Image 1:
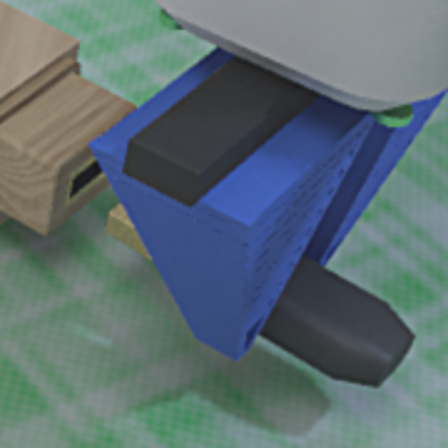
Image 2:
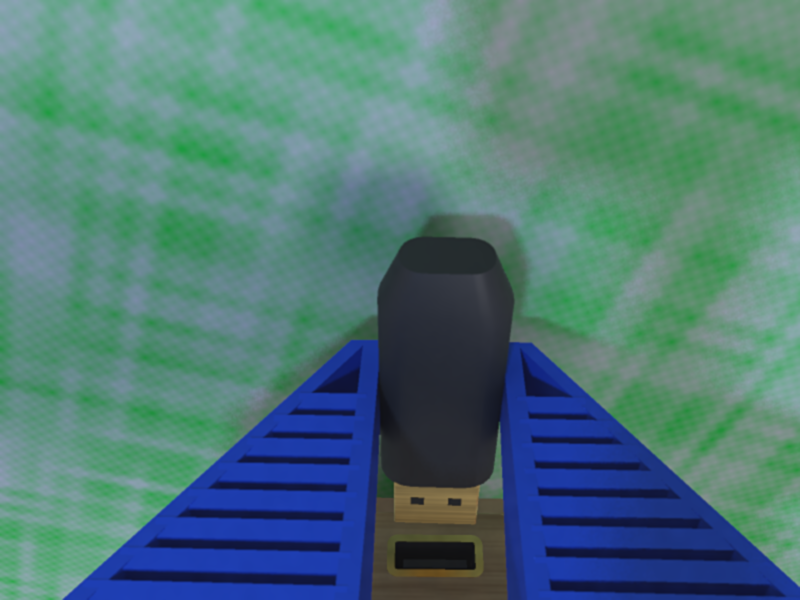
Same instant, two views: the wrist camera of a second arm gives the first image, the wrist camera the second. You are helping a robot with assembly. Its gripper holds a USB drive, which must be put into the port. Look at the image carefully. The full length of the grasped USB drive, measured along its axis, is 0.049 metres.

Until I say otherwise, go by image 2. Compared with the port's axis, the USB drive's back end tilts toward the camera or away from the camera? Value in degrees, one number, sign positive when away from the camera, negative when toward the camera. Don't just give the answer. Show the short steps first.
Tip at [434, 510]
30 mm back along its center line: [441, 372]
If it were straight, that would be at [440, 376]
The difference has a component of 3.5 px away from the camera
At about 6.02 px/mm, that's 3.5 / 6.02 = 0.6 mm
Its back end leans asin(0.6 / 30) = 1° that way, so its tip points toward the camera
=> 1
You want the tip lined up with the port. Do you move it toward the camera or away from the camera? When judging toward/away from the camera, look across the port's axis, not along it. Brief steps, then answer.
Image 2: tip at [434, 510], port at [434, 555]
Image 1: tip at [126, 205], port at [92, 171]
Let g be the gap along the axis, d the offset away from image 2's camera, and s the offset to the right in image 2
s ≈ -0.3 mm
In image 2 it looks 6.3 mm out along the axis: 0.5 g + 0.87 d = 6.3
In image 1 it looks 7.6 mm out along the axis: 0.93 g + 0.23 d - 0.28 s = 7.6
Solving: g = 7.3 mm, d = 3.0 mm
=> toward
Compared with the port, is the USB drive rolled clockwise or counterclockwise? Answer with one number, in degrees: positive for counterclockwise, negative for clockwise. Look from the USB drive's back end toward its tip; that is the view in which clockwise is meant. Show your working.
Across its tip, its midline runs from [394, 509] to [475, 512]
Matched to the port, that would run from [394, 510] to [475, 511]
So it's rolled about 1° clockwise
=> -1
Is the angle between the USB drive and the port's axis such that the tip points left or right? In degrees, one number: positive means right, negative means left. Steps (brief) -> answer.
Tip at [434, 510]
30 mm back along its center line: [441, 372]
If it were straight, that would be at [440, 376]
The difference has a component of 1.6 px right
At about 8.05 px/mm, that's 1.6 / 8.05 = 0.2 mm
Its back end leans asin(0.2 / 30) = 0° that way
=> 0
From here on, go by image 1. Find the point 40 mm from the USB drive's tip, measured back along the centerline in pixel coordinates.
[343, 331]
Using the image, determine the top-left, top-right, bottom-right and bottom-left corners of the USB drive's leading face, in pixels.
[108, 211], [149, 178], [144, 199], [103, 232]
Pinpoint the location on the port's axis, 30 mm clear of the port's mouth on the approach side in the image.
[250, 257]
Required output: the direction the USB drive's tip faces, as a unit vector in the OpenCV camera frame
[-0.74, -0.50, 0.46]
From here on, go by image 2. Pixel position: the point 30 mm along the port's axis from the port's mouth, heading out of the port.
[440, 432]
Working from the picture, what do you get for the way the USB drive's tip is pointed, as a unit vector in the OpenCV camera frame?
[0.00, 0.74, 0.67]
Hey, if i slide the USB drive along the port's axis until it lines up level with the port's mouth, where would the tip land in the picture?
[433, 537]
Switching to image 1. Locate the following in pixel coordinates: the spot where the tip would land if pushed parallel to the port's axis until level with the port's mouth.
[90, 185]
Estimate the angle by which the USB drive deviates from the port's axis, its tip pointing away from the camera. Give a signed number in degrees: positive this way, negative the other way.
0
